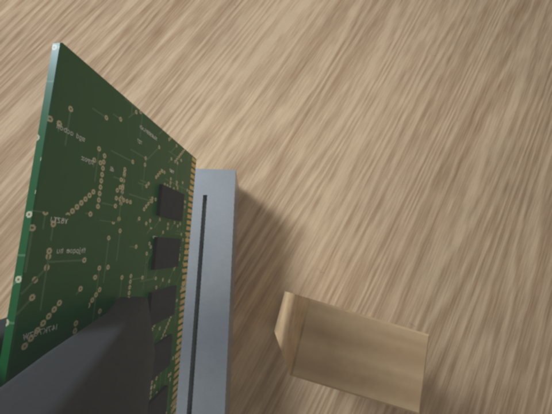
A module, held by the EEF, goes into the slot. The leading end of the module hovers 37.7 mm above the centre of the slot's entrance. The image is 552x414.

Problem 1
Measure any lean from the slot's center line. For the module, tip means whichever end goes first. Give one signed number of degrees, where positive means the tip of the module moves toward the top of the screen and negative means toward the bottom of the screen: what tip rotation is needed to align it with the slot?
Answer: -7

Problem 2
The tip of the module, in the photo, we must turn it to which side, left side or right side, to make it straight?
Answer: left

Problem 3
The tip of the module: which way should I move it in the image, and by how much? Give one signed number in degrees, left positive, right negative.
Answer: 8°

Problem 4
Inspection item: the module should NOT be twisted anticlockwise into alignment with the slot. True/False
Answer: False

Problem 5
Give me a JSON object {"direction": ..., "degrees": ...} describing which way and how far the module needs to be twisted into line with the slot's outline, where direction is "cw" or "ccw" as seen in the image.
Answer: {"direction": "ccw", "degrees": 2}

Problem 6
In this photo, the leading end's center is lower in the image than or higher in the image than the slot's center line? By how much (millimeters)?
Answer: higher, 0.5 mm

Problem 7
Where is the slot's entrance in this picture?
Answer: (197, 295)

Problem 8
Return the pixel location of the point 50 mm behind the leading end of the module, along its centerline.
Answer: (56, 352)

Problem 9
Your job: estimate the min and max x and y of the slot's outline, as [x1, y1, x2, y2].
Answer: [186, 198, 206, 412]

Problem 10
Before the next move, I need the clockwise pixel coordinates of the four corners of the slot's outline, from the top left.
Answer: (202, 198), (206, 198), (191, 411), (186, 412)

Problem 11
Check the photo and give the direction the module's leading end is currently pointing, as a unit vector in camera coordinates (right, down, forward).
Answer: [0.08, 0.15, 0.99]

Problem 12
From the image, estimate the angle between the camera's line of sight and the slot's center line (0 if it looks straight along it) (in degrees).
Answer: 11 degrees

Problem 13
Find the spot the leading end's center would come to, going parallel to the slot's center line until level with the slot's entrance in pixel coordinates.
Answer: (203, 294)
